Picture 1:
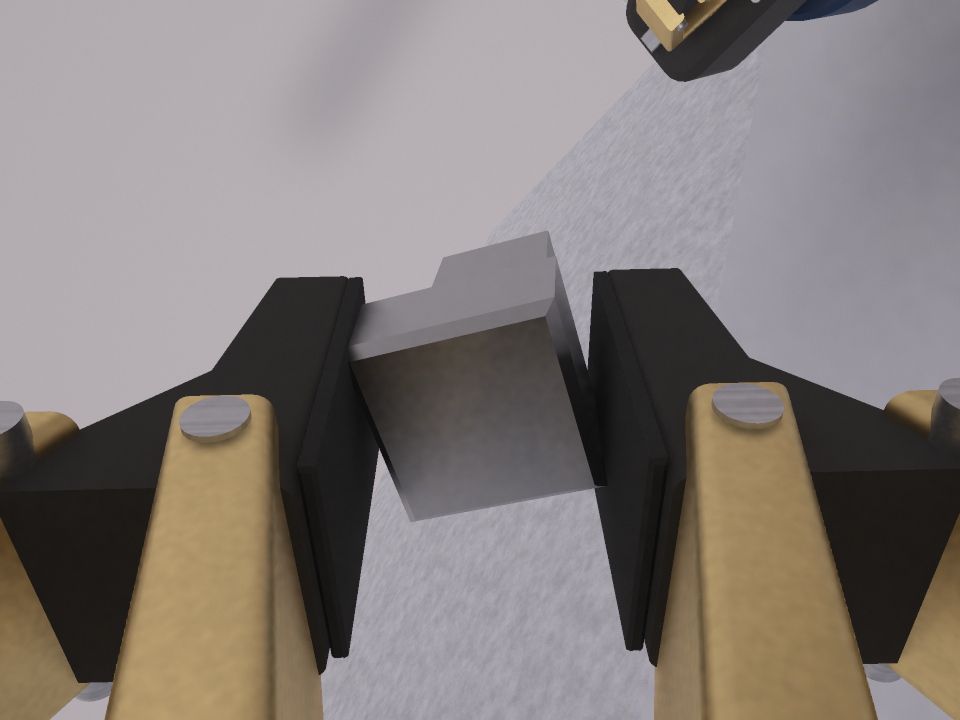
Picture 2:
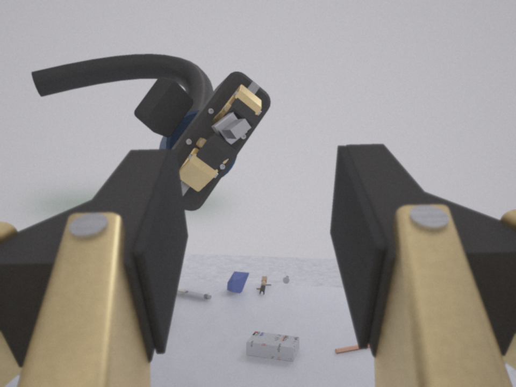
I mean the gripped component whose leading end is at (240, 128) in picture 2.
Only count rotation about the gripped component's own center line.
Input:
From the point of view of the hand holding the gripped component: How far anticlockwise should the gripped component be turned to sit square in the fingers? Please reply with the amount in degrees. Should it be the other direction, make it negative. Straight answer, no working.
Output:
-16

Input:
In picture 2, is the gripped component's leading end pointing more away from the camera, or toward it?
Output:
Toward
